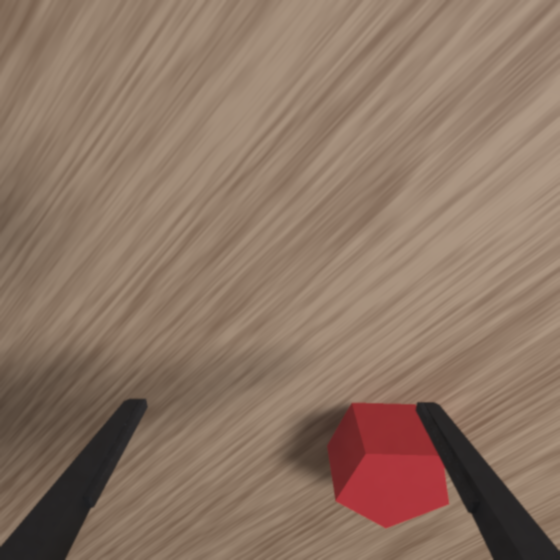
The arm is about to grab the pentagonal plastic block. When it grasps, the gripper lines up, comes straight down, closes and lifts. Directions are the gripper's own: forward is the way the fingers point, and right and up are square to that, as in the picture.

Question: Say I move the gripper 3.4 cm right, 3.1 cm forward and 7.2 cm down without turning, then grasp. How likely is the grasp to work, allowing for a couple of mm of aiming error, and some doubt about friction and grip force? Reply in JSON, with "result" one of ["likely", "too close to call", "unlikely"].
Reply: {"result": "too close to call"}

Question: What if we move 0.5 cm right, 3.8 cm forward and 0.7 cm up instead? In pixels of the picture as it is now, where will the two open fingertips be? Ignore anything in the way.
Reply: [188, 333] and [397, 335]

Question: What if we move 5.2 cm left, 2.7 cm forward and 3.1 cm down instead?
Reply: [75, 408] and [278, 411]

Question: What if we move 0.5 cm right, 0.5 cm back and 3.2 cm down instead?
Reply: [167, 473] and [418, 476]

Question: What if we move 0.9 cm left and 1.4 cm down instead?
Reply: [129, 428] and [386, 432]
